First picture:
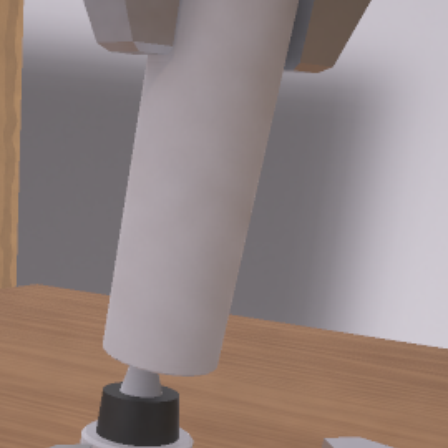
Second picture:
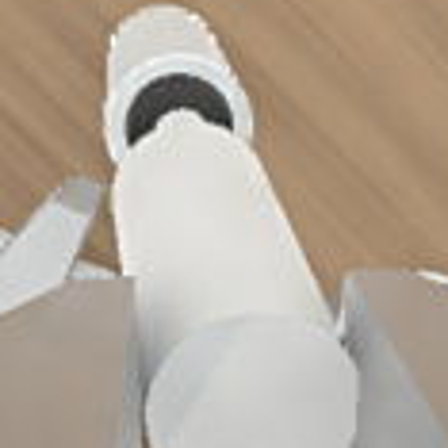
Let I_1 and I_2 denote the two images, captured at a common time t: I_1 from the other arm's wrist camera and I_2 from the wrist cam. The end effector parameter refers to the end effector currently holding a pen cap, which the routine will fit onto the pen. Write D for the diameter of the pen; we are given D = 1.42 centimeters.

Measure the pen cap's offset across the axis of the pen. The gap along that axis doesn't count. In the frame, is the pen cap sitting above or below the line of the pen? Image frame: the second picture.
Below

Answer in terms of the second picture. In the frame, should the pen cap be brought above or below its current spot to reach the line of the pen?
Above

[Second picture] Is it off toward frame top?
No

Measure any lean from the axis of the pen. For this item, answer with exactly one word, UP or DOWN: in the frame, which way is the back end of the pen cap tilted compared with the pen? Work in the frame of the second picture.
DOWN

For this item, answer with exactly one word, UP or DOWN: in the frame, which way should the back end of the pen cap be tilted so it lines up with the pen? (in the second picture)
UP

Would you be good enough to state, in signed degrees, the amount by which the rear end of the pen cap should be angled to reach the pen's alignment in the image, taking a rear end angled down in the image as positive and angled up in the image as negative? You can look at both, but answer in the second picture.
-7°

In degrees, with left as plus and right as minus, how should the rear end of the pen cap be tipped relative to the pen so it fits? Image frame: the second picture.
+3°

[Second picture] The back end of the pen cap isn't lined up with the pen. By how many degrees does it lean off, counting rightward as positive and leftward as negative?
+3°

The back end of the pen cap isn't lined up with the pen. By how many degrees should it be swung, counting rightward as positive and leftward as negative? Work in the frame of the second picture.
-3°
